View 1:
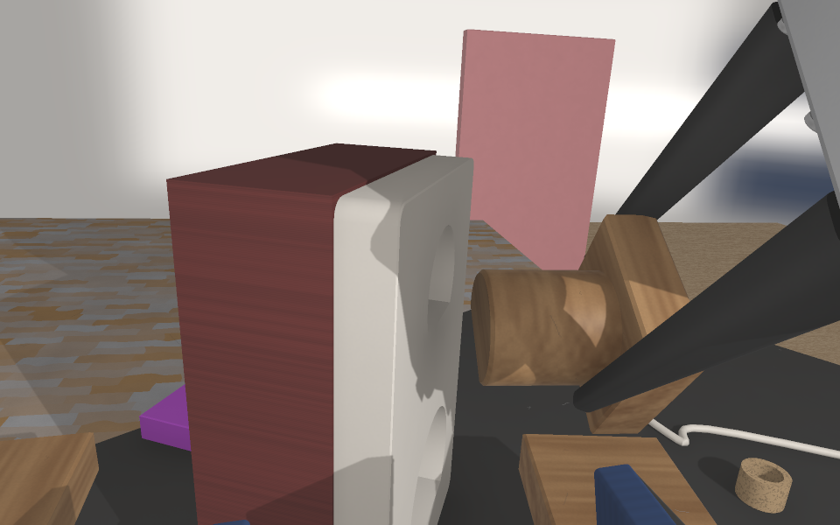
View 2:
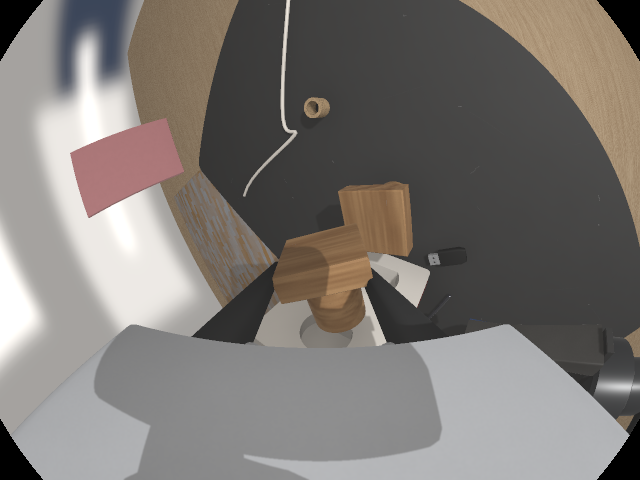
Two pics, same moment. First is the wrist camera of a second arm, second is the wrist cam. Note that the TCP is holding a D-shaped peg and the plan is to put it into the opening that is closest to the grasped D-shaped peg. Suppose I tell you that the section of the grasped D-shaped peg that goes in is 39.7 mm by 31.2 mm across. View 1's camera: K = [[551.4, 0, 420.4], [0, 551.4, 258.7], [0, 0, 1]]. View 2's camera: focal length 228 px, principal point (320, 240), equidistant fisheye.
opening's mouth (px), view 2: (326, 331)
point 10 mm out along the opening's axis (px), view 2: (326, 324)

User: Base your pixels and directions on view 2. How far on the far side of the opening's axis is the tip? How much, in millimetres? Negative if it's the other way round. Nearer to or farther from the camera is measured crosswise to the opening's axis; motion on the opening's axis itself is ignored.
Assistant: 7.0

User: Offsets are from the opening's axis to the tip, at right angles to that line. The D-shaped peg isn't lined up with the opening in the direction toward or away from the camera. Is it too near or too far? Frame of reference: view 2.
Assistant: Too far

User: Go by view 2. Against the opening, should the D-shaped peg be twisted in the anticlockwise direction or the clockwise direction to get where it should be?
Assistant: clockwise

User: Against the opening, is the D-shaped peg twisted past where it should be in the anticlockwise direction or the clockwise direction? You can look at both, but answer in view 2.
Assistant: anticlockwise
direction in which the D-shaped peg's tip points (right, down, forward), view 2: [0.27, 0.88, 0.38]
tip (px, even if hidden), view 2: (340, 314)
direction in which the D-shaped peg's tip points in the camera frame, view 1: [-1.00, -0.01, -0.08]
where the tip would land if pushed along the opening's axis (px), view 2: (339, 325)

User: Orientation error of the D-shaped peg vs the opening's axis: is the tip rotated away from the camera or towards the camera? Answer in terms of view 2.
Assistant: towards

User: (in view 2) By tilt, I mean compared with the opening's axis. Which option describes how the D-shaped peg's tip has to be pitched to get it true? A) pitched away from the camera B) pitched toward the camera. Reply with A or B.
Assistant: A
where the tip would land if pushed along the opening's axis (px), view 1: (437, 320)
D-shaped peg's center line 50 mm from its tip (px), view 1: (619, 327)
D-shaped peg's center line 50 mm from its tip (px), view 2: (323, 260)
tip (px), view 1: (479, 326)
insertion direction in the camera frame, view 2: [0.00, 0.83, 0.56]
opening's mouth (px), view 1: (442, 285)
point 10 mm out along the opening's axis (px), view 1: (470, 289)
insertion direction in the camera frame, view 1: [-0.97, -0.12, 0.23]
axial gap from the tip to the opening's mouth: 14.9 mm
